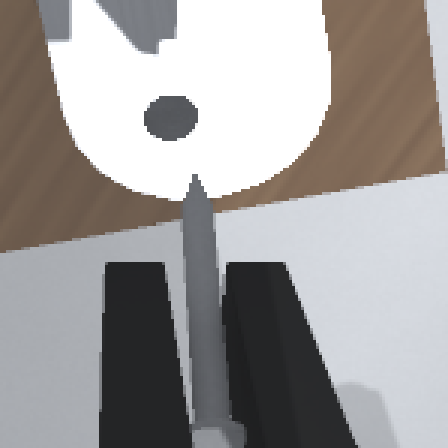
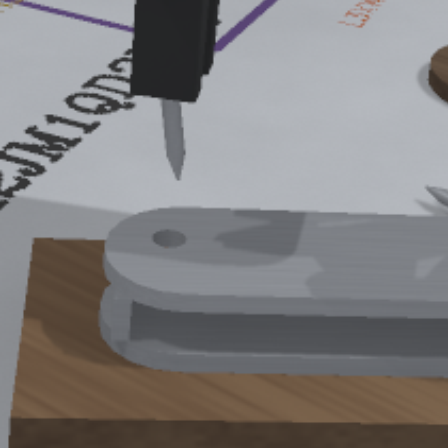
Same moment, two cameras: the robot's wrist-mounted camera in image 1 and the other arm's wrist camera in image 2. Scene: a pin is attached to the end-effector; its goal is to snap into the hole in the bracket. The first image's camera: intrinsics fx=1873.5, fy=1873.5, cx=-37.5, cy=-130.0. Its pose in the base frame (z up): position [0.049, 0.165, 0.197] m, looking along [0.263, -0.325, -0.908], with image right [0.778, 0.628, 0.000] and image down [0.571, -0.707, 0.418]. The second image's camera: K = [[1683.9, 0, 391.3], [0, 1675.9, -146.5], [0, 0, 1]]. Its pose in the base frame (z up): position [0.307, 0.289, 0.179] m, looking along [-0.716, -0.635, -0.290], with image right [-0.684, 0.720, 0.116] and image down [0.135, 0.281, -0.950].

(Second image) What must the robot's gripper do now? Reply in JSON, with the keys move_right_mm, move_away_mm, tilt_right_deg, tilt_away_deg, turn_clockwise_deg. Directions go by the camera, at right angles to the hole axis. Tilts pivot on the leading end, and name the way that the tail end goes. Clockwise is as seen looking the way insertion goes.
{"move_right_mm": -0.7, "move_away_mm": 1.3, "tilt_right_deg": 10, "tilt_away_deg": -5, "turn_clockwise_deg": 0}
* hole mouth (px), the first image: [171, 118]
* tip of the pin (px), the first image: [195, 175]
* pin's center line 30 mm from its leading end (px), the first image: [212, 418]
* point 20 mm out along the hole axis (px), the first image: [192, 229]
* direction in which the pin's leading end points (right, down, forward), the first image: [0.05, -0.58, 0.82]
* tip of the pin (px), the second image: [178, 180]
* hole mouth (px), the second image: [169, 238]
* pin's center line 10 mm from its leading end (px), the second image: [173, 125]
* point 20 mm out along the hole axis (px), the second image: [178, 134]
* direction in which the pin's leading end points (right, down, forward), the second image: [0.06, 0.97, 0.23]
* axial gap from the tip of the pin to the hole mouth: 12.1 mm
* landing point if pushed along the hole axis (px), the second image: [172, 242]
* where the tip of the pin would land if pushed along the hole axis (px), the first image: [182, 111]
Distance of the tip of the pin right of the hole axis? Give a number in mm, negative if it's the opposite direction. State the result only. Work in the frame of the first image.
+1.3
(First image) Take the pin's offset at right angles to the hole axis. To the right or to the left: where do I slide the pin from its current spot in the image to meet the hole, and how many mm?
To the left, 1.3 mm
